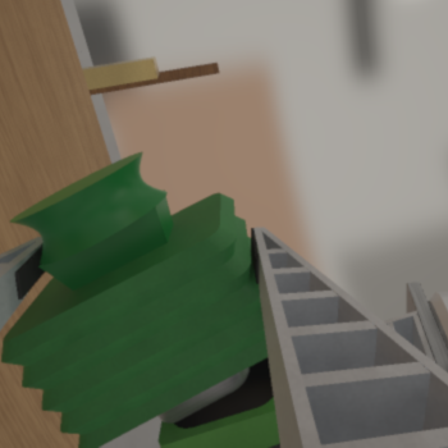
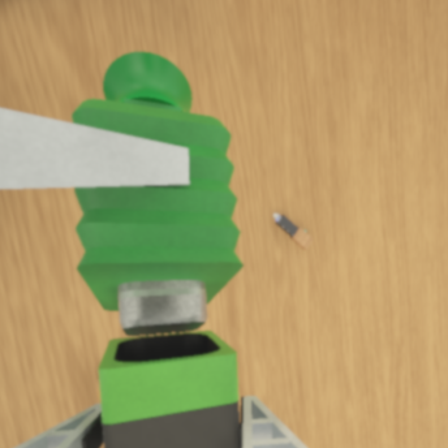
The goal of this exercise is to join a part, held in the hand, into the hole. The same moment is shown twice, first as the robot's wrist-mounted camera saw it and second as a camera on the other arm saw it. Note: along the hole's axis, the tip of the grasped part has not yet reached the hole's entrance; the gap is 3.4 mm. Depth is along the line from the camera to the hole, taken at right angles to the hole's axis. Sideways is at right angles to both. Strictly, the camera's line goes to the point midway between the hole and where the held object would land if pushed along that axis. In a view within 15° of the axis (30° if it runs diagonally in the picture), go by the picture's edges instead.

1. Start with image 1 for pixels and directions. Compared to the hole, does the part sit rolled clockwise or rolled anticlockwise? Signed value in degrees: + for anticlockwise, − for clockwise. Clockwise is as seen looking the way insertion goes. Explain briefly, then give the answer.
Across its tip, its midline runs from (166, 398) to (248, 355)
Matched to the hole, that would run from (166, 398) to (248, 355)
So it's rolled about 0°
So: 0

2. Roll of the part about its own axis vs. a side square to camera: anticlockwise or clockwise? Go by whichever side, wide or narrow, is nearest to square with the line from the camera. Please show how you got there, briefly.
Across its tip, its midline runs from (166, 398) to (248, 355)
Square to the camera, that would run from (167, 415) to (243, 342)
So it's rolled about 26° clockwise
So: Clockwise

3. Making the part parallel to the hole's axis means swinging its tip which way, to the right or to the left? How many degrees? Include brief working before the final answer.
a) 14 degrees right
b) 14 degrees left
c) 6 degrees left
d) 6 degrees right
Tip at (207, 376)
50 mm back along its center line: (112, 235)
If it were straight, that would be at (160, 217)
The difference has a component of 51.6 px to the left
At about 4.34 px/mm, that's 51.6 / 4.34 = 11.9 mm
Its back end leans asin(11.9 / 50) = 14° that way, so its tip points to the right
So: b
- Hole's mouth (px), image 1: (225, 380)
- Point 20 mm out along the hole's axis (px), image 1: (209, 322)
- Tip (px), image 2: (164, 329)
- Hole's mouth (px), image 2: (167, 345)
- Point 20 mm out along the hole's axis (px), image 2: (162, 263)
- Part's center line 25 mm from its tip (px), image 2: (158, 235)
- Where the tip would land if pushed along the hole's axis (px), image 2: (165, 342)
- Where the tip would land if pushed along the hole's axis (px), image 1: (210, 386)
